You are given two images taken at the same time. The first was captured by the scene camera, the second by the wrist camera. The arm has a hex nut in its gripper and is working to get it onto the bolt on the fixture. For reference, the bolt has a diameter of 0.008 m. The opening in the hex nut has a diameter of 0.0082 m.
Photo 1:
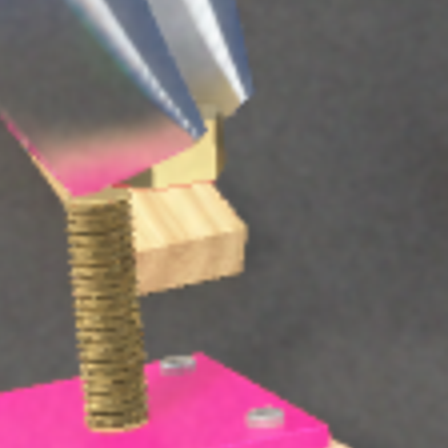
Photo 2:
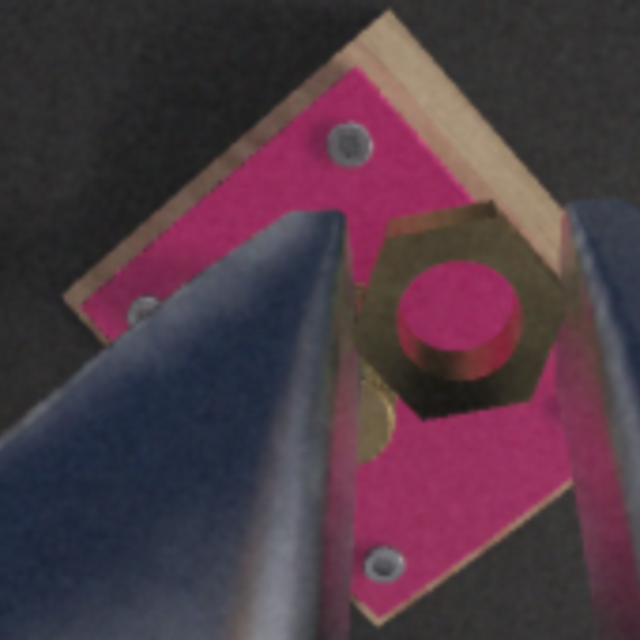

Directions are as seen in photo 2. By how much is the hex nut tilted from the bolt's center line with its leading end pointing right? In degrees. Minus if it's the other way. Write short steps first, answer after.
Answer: Leading end at [456, 295]
10 mm back along its center line: [461, 335]
If it were straight, that would be at [461, 338]
The difference has a component of 0.2 px left
At about 16.0 px/mm, that's 0.2 / 16.0 = 0.0 mm
Its back end leans asin(0.0 / 10) = 0° that way
Final answer: 0

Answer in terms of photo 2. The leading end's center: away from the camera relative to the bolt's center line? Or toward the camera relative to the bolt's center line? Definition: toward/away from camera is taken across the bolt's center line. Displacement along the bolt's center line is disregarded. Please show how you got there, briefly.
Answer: Photo 2: leading end at [456, 295], bolt at [343, 423]
Photo 1: leading end at [164, 175], bolt at [97, 193]
Let g be the gap along the axis, d the offset away from photo 2's camera, and s the offset to the right in photo 2
s ≈ 7.8 mm
In photo 2 it looks -10.2 mm out along the axis: 0.38 g + 0.92 d - 0.11 s = -10.2
In photo 1 it looks 1.1 mm out along the axis: 0.97 g + 0.09 d - 0.2 s = 1.1
Solving: g = 3.8 mm, d = -11.7 mm
Final answer: toward
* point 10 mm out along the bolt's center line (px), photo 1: [89, 107]
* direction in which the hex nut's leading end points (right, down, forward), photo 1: [0.12, 0.92, 0.38]
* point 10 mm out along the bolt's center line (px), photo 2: [334, 476]
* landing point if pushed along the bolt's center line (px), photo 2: [454, 281]
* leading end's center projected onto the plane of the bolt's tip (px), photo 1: [167, 209]

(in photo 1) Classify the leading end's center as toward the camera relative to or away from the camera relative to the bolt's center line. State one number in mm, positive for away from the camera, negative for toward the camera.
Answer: -11.9

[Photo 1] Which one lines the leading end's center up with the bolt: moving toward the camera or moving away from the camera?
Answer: away
